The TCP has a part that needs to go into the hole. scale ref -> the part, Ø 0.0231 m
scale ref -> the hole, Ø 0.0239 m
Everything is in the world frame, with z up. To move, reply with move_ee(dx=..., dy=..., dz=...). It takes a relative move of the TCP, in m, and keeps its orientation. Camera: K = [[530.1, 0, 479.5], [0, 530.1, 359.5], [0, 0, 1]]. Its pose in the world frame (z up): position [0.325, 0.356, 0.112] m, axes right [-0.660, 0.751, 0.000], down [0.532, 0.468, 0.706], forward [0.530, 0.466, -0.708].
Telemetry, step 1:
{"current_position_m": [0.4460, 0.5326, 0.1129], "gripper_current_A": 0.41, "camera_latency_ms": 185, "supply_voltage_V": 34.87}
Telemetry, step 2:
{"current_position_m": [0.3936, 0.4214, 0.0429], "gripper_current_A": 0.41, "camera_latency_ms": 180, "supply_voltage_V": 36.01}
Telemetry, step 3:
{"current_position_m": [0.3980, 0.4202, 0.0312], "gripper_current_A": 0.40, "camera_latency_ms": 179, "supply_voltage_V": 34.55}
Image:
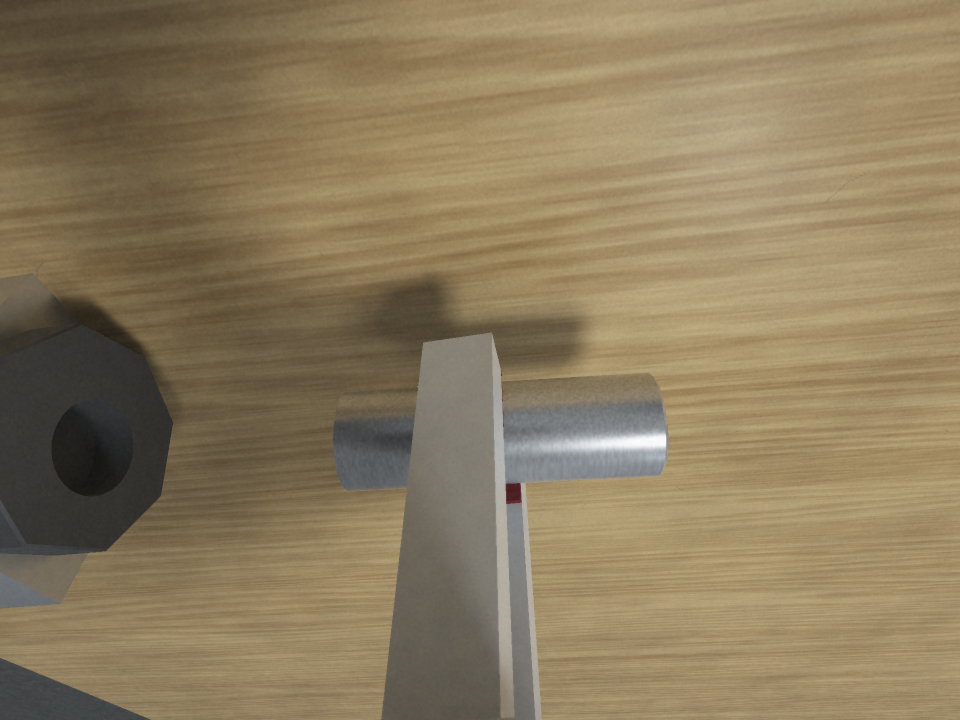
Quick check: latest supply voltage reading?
34.55 V

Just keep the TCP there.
move_ee(dx=0.0000, dy=0.0000, dz=0.0000)

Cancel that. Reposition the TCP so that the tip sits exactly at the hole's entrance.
move_ee(dx=0.0489, dy=-0.0438, dz=-0.0038)

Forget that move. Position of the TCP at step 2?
[0.3936, 0.4214, 0.0429]
